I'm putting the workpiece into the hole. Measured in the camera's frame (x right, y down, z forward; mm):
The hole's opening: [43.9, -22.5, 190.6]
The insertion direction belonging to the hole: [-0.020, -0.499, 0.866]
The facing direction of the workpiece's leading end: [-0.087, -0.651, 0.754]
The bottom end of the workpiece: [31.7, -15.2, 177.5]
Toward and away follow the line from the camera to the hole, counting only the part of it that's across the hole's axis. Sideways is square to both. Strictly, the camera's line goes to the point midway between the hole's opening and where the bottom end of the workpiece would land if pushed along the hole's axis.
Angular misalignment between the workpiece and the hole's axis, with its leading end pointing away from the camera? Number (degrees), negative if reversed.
-11
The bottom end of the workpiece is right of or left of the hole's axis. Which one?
Left
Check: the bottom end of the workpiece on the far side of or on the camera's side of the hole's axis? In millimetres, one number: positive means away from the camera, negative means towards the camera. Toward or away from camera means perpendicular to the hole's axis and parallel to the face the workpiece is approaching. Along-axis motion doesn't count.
-6.2
